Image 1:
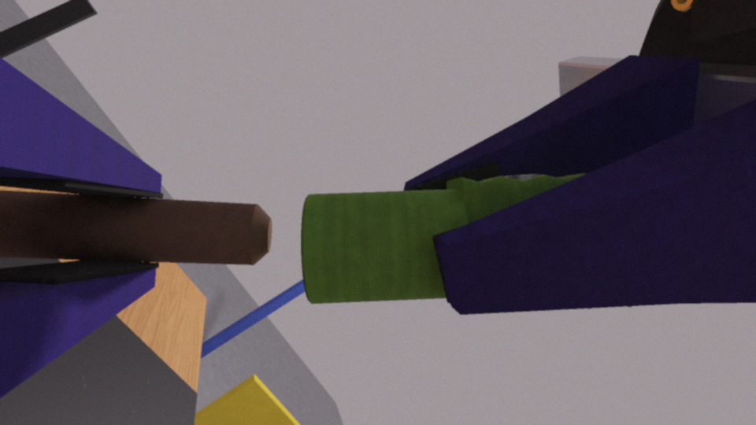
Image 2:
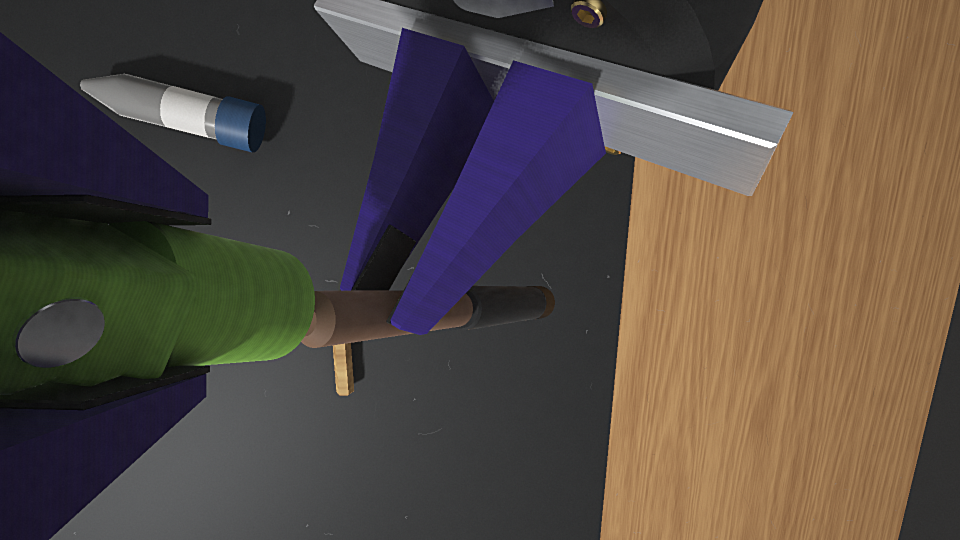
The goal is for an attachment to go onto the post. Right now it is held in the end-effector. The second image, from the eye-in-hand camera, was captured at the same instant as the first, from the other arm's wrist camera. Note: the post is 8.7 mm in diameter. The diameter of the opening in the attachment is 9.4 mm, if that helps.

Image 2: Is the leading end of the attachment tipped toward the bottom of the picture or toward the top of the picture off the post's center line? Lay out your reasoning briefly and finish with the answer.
Leading end at (270, 304)
20 mm back along its center line: (125, 294)
If it were straight, that would be at (107, 310)
The difference has a component of 14.5 px toward the top of the picture
At about 9.94 px/mm, that's 14.5 / 9.94 = 1.5 mm
Its back end leans asin(1.5 / 20) = 4° that way, so its leading end points toward the bottom of the picture
Answer: down

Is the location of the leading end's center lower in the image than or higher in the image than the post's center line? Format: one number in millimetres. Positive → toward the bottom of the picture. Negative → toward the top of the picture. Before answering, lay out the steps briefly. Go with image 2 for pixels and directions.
Leading end at (270, 304), post at (304, 320)
Gap along the axis ≈ 5.7 mm
Pushed straight on, it lands at (301, 303)
Its miss has a component of 16.9 px toward the top of the picture
Scale that way ≈ 6.73 px/mm
Offset = 16.9 / 6.73 = 2.5 mm
Answer: -2.5

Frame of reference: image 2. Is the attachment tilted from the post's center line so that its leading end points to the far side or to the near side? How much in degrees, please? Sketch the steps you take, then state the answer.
Leading end at (270, 304)
20 mm back along its center line: (125, 294)
If it were straight, that would be at (107, 310)
The difference has a component of 15.7 px to the near side
At about 5.72 px/mm, that's 15.7 / 5.72 = 2.7 mm
Its back end leans asin(2.7 / 20) = 8° that way, so its leading end points to the far side
Answer: 8° to the far side
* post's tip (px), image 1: (269, 235)
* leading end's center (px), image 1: (309, 248)
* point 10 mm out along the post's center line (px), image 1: (340, 238)
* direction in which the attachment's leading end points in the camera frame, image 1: [-1.00, 0.03, -0.03]
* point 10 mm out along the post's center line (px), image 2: (245, 324)
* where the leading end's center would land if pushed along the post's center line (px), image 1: (267, 246)

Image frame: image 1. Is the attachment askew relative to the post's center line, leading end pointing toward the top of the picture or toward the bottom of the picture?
down

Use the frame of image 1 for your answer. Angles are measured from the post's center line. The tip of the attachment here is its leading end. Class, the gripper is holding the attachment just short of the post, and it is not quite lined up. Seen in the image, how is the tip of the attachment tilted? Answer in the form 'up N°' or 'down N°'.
down 4°
